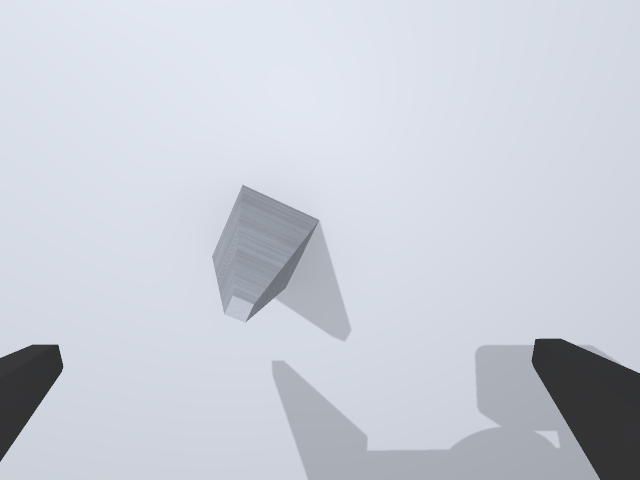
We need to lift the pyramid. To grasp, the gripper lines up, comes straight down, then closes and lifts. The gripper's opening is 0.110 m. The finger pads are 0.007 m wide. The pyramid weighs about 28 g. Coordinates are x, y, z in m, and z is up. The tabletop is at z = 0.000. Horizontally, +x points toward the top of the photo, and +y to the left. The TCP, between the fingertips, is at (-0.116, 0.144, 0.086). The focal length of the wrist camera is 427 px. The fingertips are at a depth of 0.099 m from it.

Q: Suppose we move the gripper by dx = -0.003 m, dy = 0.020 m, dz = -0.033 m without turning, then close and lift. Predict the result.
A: It's held firmly, and lifts cleanly.

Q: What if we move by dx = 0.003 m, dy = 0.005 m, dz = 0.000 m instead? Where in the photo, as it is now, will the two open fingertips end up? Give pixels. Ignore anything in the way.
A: (36, 345) and (512, 340)

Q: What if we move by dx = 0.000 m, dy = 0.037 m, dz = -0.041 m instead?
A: (20, 282) and (360, 278)

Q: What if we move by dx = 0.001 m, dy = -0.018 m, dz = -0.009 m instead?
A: (152, 333) and (587, 328)

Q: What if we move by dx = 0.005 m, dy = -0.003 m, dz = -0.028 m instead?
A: (124, 286) and (501, 282)

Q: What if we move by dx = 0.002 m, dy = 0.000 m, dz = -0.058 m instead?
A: (151, 258) and (456, 255)
